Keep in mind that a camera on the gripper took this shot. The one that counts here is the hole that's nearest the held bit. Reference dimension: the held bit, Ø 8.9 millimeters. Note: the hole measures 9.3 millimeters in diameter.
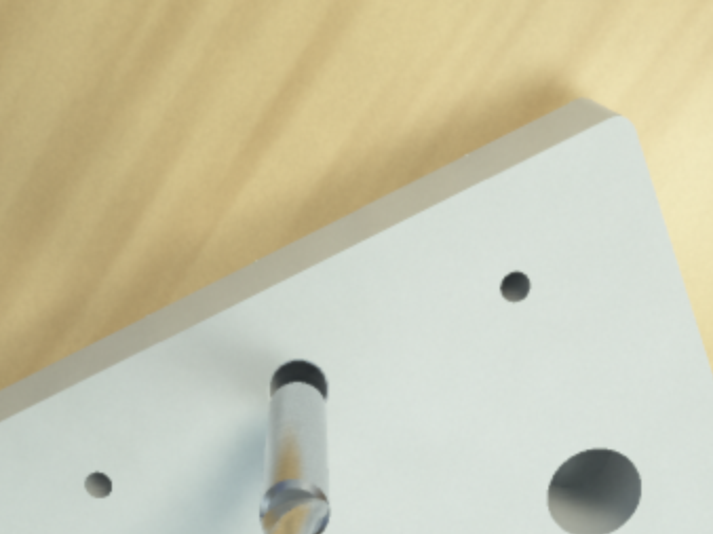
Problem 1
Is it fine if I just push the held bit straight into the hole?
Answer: Yes. It's lined up and straight, so push it straight in.
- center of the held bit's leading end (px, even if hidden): x=297, y=409
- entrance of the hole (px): x=298, y=390
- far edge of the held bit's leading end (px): x=296, y=431
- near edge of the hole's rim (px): x=299, y=361
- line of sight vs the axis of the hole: 17 degrees
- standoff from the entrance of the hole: 10.2 mm
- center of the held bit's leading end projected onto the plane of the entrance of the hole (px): x=298, y=389
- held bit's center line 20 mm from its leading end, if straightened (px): x=296, y=452
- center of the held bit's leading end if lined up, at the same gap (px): x=297, y=409
